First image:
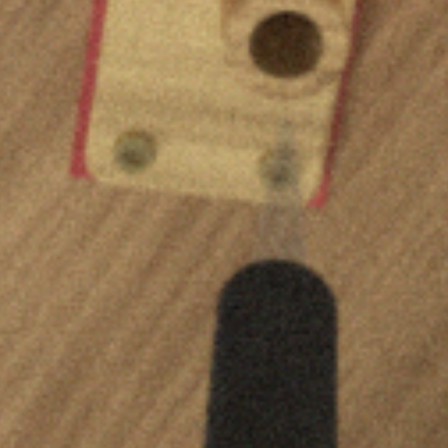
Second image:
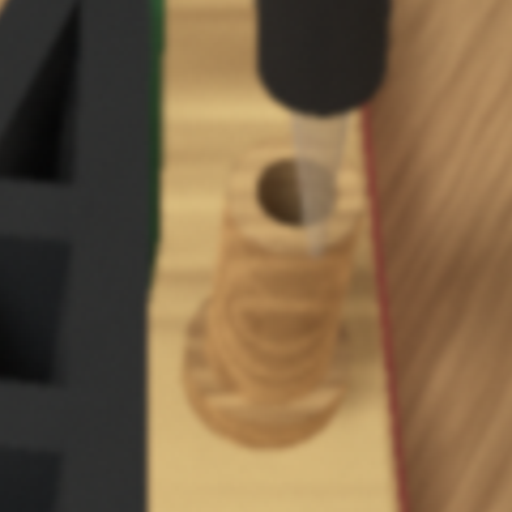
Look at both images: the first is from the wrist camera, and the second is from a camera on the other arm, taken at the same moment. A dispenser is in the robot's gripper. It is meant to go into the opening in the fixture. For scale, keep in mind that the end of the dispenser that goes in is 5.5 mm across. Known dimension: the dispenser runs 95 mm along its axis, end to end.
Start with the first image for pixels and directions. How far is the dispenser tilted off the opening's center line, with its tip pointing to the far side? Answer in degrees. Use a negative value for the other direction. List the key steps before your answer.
Tip at (286, 121)
30 mm back along its center line: (277, 306)
If it were straight, that would be at (309, 307)
The difference has a component of 3.7 px to the near side
At about 10.49 px/mm, that's 3.7 / 10.49 = 0.4 mm
Its rear end leans asin(0.4 / 30) = 1° that way, so its tip points to the far side
Answer: 1
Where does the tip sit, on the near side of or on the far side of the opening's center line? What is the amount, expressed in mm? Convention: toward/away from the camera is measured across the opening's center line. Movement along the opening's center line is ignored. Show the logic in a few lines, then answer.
The first image: tip at (286, 121), opening at (286, 45)
The second image: tip at (316, 253), opening at (296, 192)
Let g be the gap along the axis, d the offset away from the first image's camera, and s the offset to the right in the first image
s ≈ -0.9 mm
In the first image it looks 7.1 mm out along the axis: 0.47 g + 0.88 d = 7.1
In the second image it looks -4.9 mm out along the axis: 0.51 g - 0.76 d + 0.4 s = -4.9
Solving: g = 1.7 mm, d = 7.1 mm
Answer: 7.1 mm to the far side
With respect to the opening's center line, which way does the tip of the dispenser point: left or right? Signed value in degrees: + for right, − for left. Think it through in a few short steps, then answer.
Tip at (286, 121)
30 mm back along its center line: (277, 306)
If it were straight, that would be at (309, 307)
The difference has a component of 31.4 px left
At about 12.16 px/mm, that's 31.4 / 12.16 = 2.6 mm
Its rear end leans asin(2.6 / 30) = 5° that way, so its tip points right
Answer: 5
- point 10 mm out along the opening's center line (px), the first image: (293, 97)
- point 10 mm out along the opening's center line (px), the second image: (307, 132)
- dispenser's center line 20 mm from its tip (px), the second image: (319, 134)
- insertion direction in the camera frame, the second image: [0.05, 0.53, 0.85]
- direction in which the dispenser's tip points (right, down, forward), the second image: [0.14, 0.51, 0.85]
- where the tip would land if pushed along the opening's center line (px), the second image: (314, 262)
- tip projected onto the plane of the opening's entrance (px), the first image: (285, 112)
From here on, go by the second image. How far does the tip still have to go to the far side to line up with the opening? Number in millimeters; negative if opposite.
6.7
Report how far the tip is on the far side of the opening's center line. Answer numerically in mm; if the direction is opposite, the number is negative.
-6.7
